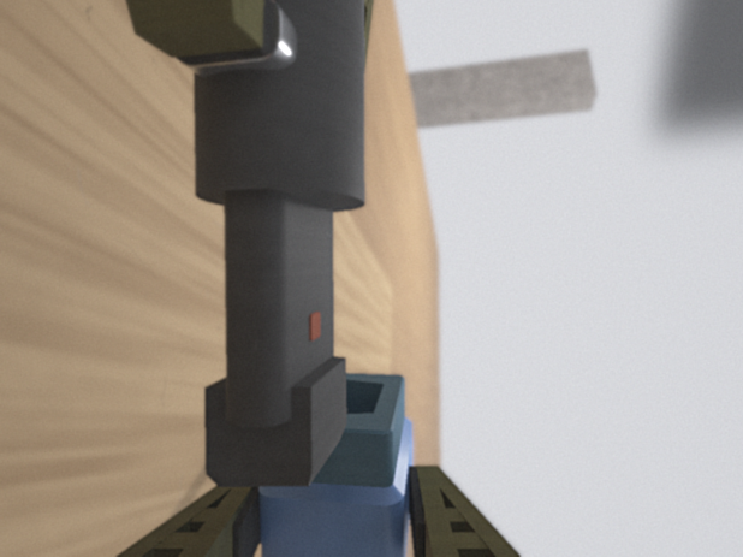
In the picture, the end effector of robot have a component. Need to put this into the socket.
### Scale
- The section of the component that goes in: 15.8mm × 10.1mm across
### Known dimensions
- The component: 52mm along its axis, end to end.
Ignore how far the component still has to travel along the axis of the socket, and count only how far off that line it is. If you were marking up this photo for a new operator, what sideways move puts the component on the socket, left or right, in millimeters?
Right, 7.9 mm
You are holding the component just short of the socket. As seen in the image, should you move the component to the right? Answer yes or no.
Yes
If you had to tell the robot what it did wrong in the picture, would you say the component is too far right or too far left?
I'd say it's too far left.
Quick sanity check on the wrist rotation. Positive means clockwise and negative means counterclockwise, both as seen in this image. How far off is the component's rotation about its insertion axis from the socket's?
4.0°
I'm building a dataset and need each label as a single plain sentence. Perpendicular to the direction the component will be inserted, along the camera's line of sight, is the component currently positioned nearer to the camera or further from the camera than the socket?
It is positioned nearer to the camera.
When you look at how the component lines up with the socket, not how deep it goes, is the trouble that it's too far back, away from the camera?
No
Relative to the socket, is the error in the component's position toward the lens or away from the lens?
Toward the lens
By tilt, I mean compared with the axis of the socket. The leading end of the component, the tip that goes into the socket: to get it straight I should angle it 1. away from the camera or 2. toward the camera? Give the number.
1
